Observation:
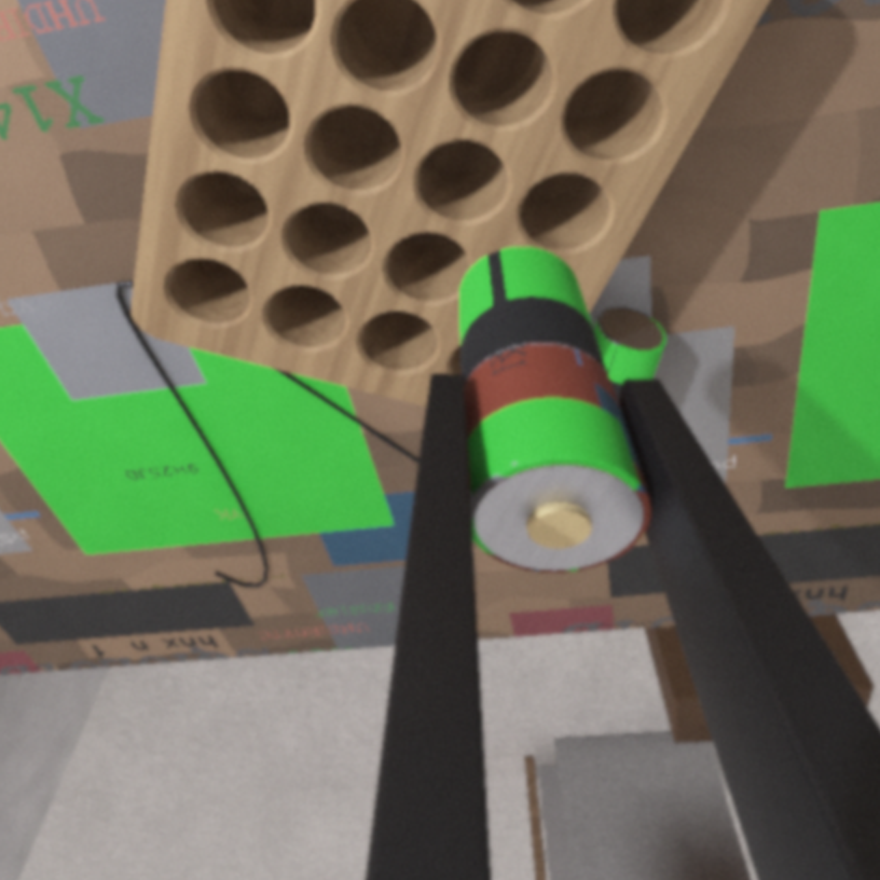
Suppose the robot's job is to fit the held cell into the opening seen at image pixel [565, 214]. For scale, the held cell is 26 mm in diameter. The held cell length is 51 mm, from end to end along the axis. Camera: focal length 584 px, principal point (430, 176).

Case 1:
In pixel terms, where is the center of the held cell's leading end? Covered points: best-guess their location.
(518, 295)

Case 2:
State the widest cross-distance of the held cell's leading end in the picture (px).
120 px

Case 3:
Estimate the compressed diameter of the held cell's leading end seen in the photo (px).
95 px

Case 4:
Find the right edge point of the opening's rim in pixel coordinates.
(609, 203)

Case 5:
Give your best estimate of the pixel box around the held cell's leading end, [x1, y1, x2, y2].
[459, 245, 579, 341]

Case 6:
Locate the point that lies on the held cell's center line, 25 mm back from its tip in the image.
(534, 384)

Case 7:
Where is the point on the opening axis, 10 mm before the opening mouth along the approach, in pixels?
(571, 232)

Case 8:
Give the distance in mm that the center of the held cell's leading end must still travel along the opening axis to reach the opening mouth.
51.6 mm

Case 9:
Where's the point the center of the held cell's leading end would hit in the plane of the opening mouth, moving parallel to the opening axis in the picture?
(499, 184)

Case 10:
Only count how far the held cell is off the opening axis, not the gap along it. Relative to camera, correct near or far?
Far

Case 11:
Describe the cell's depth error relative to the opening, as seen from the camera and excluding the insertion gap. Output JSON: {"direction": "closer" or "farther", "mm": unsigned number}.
{"direction": "closer", "mm": 15.7}

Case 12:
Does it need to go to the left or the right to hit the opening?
right

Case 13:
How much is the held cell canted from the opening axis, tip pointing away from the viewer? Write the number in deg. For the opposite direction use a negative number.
0

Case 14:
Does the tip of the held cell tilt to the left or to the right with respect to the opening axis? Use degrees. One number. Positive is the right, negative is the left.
0

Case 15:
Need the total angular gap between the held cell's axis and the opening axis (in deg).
0°

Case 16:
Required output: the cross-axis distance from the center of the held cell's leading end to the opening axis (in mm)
22.7 mm
